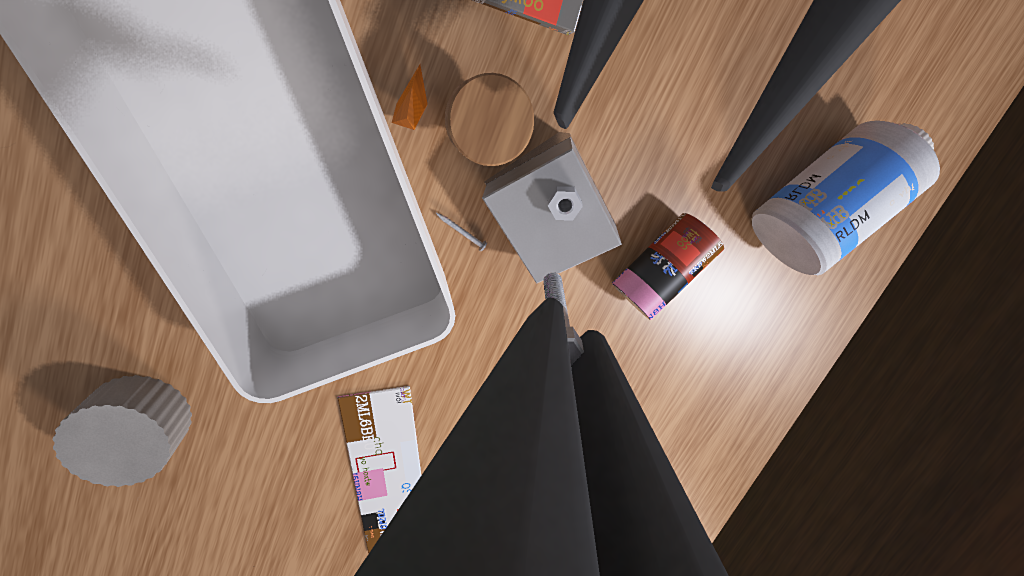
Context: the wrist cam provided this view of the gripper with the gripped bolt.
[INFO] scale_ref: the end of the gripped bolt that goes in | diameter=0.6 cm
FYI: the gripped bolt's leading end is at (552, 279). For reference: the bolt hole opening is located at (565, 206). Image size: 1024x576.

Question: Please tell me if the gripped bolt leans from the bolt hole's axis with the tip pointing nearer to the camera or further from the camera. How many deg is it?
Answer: Nearer, 3 degrees

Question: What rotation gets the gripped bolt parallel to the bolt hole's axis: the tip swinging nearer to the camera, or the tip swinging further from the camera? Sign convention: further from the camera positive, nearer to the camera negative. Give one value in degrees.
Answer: 3

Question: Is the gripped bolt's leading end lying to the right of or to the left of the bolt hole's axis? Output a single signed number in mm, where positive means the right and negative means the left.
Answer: -6

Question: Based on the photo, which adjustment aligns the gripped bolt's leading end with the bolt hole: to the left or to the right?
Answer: Right

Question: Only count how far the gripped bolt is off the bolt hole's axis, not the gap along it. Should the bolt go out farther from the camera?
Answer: Yes

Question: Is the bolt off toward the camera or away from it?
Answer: toward

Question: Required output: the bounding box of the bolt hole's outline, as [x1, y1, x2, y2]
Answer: [558, 199, 572, 212]

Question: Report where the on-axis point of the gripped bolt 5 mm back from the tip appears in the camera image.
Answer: (553, 288)

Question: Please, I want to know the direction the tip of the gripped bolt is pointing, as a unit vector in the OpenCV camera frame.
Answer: [0.01, -0.55, 0.83]

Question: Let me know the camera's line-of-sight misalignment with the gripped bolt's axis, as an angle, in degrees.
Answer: 34 degrees

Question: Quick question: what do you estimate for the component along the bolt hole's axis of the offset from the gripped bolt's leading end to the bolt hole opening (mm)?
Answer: 87 mm

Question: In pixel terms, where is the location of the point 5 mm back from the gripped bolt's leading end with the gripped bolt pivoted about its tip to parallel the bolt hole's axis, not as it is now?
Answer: (552, 288)

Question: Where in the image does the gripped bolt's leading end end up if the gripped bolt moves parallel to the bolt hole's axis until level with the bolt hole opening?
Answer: (551, 188)
